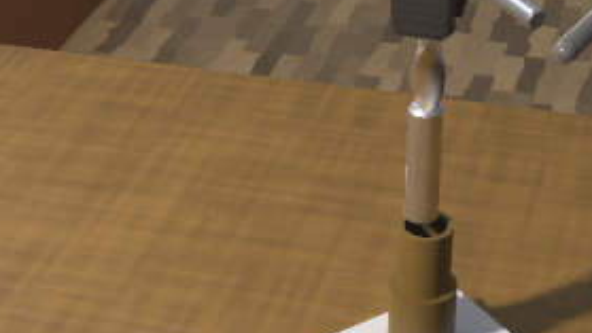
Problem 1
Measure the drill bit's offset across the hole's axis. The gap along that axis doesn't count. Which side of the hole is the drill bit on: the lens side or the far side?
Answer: the far side
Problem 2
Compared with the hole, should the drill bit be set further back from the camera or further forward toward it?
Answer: Further forward
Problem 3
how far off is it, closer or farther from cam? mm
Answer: farther, 1.9 mm
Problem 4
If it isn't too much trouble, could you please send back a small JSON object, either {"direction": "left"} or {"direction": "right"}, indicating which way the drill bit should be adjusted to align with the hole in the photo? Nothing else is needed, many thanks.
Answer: {"direction": "right"}
